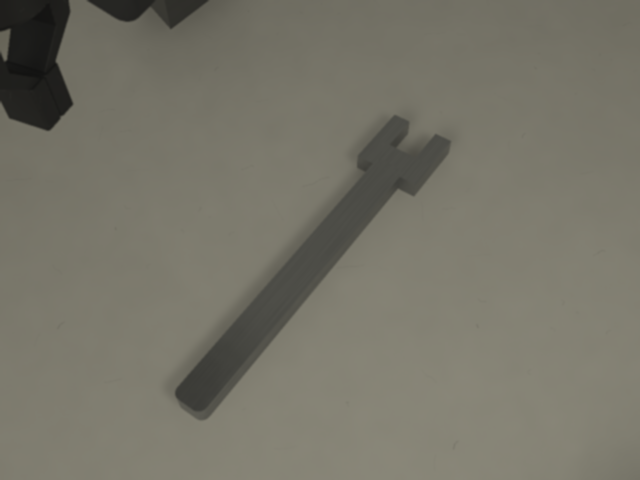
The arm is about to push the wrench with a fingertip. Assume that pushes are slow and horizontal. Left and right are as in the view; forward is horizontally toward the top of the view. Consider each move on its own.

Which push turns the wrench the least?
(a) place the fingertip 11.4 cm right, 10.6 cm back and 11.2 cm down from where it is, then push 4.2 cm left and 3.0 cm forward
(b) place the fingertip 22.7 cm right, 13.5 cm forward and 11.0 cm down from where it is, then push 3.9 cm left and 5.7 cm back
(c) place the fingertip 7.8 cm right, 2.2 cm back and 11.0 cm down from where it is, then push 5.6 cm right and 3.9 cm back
(b)
